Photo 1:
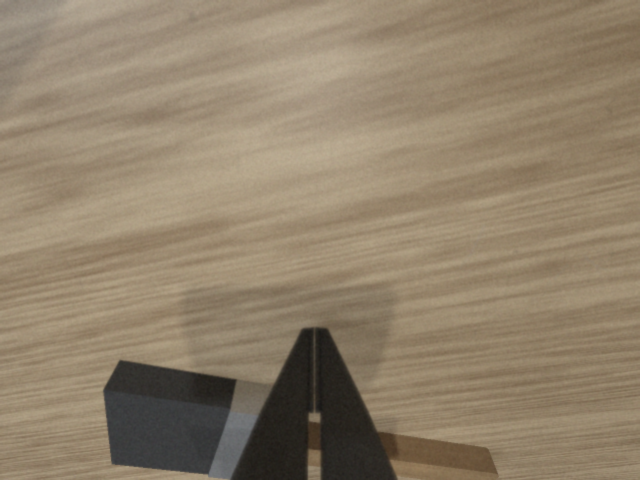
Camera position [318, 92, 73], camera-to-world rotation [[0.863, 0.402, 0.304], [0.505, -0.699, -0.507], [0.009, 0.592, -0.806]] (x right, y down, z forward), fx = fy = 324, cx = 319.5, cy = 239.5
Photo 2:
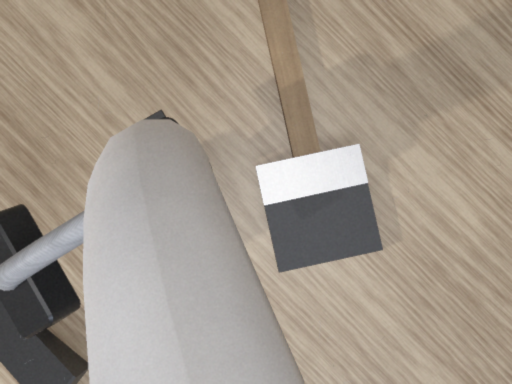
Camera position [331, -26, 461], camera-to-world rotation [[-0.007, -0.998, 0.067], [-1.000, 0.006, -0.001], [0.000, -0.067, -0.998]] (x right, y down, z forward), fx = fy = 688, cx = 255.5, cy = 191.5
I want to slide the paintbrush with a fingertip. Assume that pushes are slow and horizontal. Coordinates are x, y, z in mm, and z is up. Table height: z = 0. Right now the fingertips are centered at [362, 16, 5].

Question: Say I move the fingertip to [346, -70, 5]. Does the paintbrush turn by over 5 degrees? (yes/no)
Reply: yes

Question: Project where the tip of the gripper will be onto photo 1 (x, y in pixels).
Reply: [190, 426]

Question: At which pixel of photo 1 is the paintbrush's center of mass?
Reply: [269, 438]

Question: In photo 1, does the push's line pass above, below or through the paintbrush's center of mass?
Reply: Above it

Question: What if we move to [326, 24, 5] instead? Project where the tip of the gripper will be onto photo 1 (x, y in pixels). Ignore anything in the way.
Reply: [220, 278]

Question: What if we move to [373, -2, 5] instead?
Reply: [315, 368]

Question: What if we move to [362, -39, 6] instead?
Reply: [249, 406]
